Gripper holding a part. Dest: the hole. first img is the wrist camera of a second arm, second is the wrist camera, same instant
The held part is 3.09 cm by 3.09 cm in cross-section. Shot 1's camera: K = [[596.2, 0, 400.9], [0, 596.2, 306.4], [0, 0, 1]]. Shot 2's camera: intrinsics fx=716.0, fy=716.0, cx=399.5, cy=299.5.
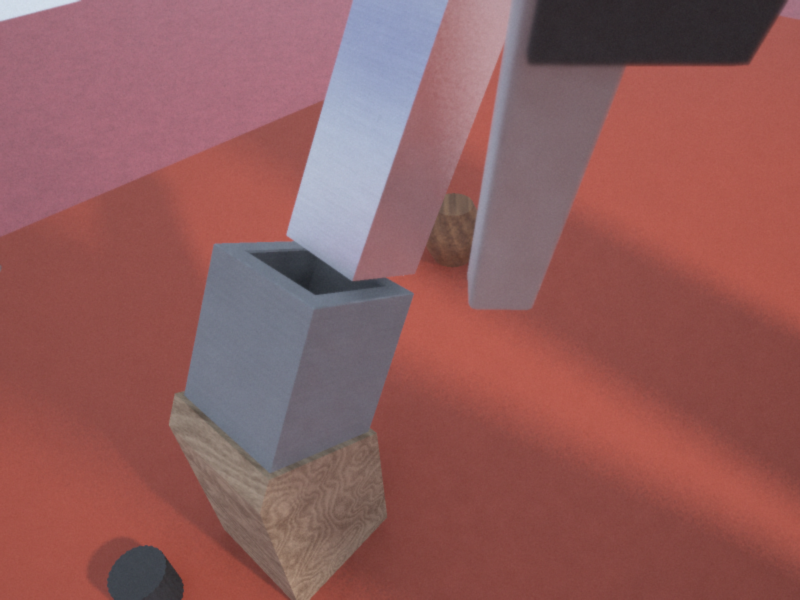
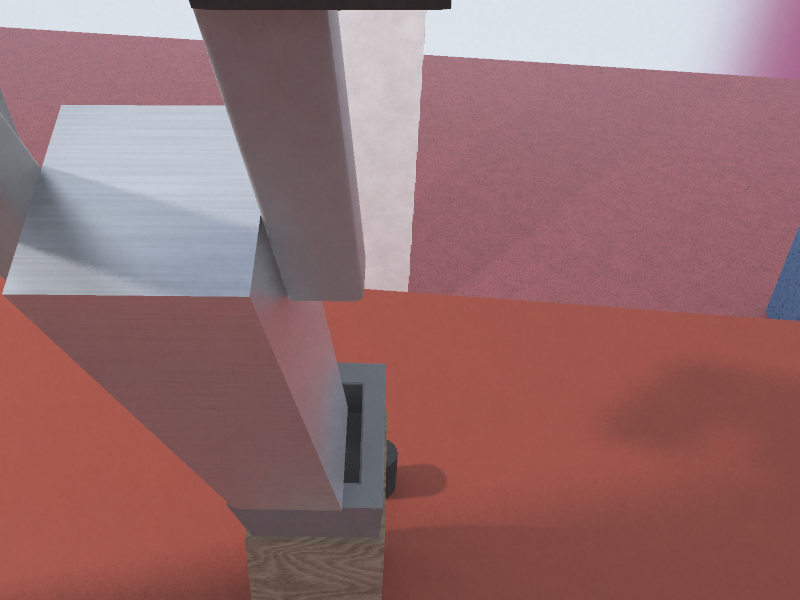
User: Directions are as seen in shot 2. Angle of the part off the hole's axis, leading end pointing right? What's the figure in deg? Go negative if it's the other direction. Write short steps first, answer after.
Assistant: Leading end at (292, 456)
50 mm back along its center line: (261, 399)
If it were straight, that would be at (275, 401)
The difference has a component of 12.9 px left
At about 4.37 px/mm, that's 12.9 / 4.37 = 3.0 mm
Its back end leans asin(3.0 / 50) = 3° that way, so its leading end points right
Final answer: 3
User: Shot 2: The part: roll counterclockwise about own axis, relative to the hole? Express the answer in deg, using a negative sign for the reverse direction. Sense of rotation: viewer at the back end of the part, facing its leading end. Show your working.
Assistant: Across its leading end, its midline runs from (240, 455) to (345, 457)
Matched to the hole, that would run from (240, 456) to (345, 456)
So it's rolled about 1° clockwise
Final answer: -1
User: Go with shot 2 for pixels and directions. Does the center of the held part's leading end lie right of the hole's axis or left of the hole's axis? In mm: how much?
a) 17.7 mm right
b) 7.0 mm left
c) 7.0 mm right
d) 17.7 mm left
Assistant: b
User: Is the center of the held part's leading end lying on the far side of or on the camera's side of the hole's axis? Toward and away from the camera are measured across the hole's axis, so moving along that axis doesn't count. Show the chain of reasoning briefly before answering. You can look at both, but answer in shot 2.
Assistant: Shot 2: leading end at (292, 456), hole at (310, 430)
Shot 1: leading end at (352, 255), hole at (317, 268)
Let g be the gap along the axis, d the offset away from shot 2's camera, and s the offset to the right in shot 2
s ≈ -7.0 mm
In shot 2 it looks -6.2 mm out along the axis: 0.29 g + 0.95 d + 0.05 s = -6.2
In shot 1 it looks 7.2 mm out along the axis: 0.95 g - 0.3 d + 0.13 s = 7.2
Solving: g = 6.0 mm, d = -8.0 mm
Final answer: camera's side
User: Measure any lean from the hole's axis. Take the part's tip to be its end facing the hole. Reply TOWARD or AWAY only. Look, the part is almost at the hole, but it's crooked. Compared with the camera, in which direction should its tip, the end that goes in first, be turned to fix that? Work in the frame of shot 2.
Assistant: AWAY
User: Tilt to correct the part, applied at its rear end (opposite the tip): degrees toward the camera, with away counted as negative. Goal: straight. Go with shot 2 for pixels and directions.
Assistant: 2°
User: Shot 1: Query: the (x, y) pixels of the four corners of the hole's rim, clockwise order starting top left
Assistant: (247, 251), (319, 248), (384, 285), (315, 294)
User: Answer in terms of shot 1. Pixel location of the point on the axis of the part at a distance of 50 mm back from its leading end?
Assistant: (403, 102)
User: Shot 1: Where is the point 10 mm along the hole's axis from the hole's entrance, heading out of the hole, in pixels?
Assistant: (325, 239)
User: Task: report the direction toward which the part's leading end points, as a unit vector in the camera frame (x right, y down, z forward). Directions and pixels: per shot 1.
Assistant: [-0.33, 0.86, 0.38]
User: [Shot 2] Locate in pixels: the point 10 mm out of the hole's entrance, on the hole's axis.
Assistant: (308, 420)
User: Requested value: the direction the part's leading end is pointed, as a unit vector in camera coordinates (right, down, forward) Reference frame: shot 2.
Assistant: [0.02, 0.46, 0.89]
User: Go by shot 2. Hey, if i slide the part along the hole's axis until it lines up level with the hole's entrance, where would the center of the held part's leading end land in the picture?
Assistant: (294, 461)
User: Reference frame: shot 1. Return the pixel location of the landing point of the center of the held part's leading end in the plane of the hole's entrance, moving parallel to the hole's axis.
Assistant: (347, 272)
